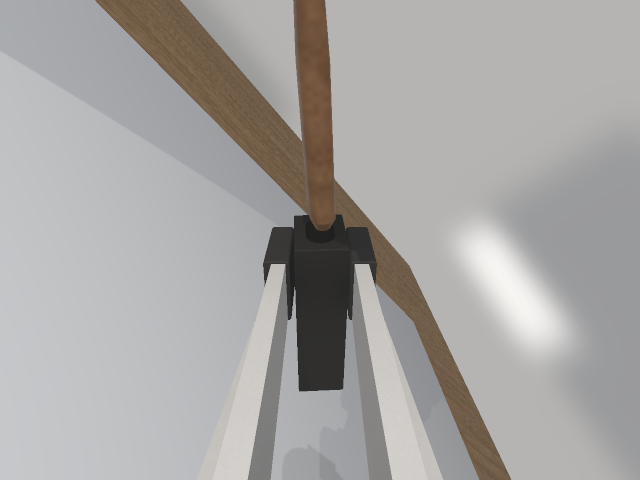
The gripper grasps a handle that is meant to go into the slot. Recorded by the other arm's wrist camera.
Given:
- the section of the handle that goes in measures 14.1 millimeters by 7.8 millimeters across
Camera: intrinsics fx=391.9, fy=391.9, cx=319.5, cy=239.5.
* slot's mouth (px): (319, 230)
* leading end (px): (321, 223)
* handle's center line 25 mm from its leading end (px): (317, 148)
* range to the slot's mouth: 12.3 cm
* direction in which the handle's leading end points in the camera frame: [0.05, 0.83, 0.56]
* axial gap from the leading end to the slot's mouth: 1.2 mm
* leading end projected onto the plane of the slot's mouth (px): (321, 227)
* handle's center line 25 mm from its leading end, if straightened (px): (322, 146)
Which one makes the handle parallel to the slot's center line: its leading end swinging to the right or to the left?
left
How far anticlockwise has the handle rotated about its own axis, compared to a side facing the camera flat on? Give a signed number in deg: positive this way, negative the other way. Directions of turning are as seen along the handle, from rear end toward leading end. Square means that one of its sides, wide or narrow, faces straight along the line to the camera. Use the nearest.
8
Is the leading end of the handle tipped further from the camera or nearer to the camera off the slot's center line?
further
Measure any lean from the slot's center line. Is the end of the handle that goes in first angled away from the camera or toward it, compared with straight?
away
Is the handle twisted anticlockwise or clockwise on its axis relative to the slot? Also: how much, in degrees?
anticlockwise, 6°
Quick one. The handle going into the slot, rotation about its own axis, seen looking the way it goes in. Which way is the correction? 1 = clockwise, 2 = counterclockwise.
1
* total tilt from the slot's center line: 5°
